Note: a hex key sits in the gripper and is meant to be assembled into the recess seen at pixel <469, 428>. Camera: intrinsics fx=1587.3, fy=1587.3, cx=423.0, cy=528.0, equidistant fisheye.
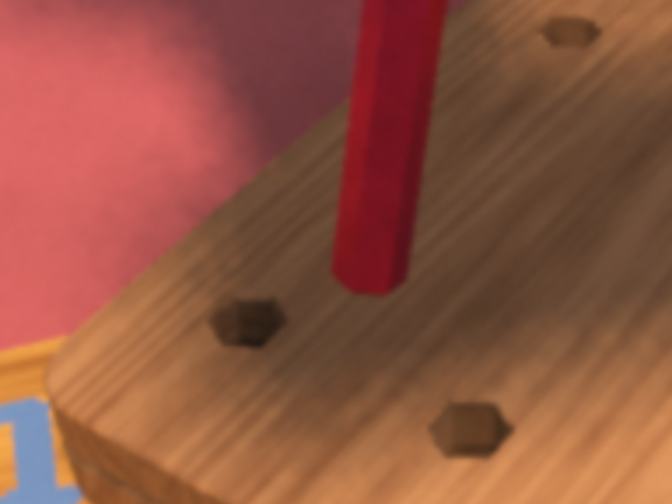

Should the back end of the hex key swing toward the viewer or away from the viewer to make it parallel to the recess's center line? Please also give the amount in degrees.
14° toward
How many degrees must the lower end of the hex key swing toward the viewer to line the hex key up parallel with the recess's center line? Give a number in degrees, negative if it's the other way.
-14
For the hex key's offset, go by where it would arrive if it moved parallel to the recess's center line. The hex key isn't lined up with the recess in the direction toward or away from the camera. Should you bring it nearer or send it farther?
Nearer
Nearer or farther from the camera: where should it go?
nearer
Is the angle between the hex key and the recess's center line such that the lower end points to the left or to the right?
Left
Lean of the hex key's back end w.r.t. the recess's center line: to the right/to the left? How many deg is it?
11° right
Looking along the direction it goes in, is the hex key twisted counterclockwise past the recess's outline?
Yes.
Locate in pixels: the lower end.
(368,281)
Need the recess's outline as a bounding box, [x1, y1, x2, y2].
[428, 400, 510, 457]
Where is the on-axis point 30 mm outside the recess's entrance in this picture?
(456,166)
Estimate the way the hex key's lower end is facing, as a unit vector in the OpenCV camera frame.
[-0.13, 0.79, 0.59]
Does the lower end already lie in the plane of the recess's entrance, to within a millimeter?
No
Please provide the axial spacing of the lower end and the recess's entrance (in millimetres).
8.7
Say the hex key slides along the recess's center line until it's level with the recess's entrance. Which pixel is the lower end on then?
(375,348)
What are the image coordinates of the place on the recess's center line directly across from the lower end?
(466,360)
